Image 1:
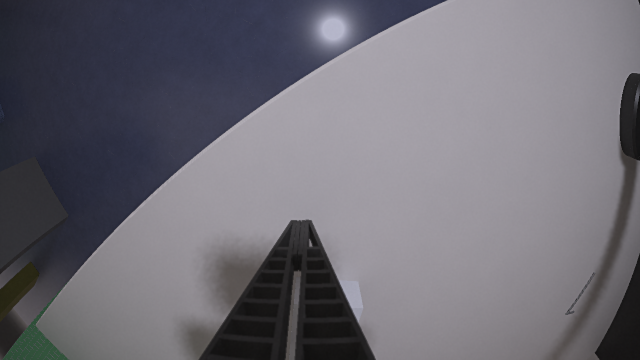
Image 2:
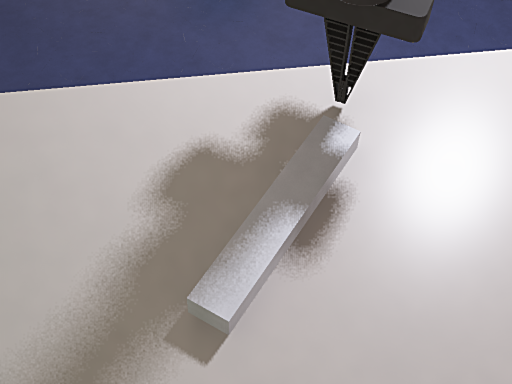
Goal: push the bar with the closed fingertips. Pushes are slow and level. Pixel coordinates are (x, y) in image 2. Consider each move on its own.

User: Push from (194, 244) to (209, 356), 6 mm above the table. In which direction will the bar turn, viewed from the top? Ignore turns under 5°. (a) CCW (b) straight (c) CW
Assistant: a

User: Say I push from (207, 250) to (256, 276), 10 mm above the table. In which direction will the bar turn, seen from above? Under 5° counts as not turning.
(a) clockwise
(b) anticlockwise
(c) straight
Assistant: b

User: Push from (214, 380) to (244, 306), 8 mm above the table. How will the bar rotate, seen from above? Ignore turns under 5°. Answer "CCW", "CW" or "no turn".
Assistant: no turn

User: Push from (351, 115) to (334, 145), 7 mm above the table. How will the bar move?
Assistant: It slides along with almost no turn.

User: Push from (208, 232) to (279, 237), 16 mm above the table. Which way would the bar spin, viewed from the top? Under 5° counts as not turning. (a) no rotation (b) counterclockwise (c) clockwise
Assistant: b

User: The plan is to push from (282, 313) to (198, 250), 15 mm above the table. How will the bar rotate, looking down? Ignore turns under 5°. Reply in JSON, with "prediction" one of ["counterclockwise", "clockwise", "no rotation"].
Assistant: {"prediction": "clockwise"}

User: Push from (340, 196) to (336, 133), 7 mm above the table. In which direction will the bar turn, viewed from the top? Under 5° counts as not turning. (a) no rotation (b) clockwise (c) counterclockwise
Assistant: c

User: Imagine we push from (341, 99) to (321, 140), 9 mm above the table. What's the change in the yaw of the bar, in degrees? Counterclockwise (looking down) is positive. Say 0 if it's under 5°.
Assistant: 0

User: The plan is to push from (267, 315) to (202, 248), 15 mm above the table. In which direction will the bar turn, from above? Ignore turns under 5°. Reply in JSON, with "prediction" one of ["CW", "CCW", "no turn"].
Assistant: {"prediction": "CW"}

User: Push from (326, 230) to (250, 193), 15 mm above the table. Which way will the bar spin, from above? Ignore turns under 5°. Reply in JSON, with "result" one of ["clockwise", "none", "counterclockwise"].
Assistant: {"result": "counterclockwise"}

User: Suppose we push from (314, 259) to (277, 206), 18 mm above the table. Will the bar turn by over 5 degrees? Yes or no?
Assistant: No
